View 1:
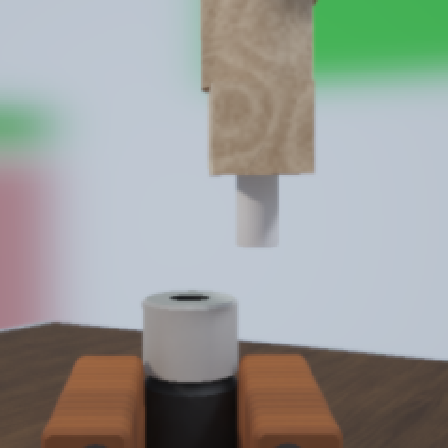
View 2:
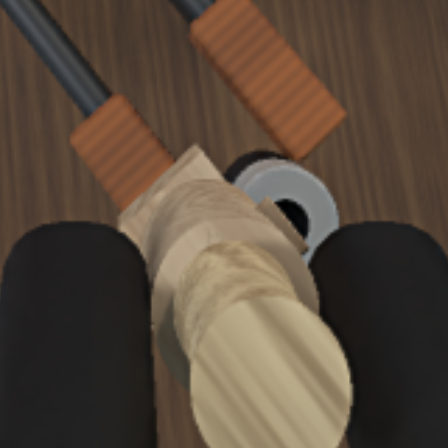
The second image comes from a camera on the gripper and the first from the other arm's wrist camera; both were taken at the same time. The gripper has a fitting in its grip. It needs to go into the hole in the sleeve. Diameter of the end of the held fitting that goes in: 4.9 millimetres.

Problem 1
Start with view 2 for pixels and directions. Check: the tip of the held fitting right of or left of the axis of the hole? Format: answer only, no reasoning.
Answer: left
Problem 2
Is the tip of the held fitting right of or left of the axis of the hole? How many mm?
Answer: left, 11 mm
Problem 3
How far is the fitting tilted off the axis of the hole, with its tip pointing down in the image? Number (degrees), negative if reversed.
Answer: 0
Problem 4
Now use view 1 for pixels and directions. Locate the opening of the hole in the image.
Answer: (190, 297)
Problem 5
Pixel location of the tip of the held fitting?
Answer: (257, 245)
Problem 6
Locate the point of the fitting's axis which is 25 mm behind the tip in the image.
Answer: (256, 30)
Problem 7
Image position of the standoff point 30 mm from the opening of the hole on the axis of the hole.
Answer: (187, 65)
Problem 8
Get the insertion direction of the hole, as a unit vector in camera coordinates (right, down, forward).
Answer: [0.01, 1.00, 0.06]
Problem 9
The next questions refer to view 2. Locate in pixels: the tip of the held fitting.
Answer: (195, 224)
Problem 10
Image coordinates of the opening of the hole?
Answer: (286, 224)
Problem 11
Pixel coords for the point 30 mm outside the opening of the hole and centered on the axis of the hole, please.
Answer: (331, 270)
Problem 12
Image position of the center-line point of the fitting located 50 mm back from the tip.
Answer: (241, 325)
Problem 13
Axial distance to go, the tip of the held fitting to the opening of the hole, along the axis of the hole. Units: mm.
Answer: 8 mm
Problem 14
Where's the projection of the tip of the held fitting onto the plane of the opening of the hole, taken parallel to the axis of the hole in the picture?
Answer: (191, 214)
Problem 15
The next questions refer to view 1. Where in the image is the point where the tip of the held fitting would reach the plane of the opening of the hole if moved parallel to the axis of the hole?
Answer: (257, 309)
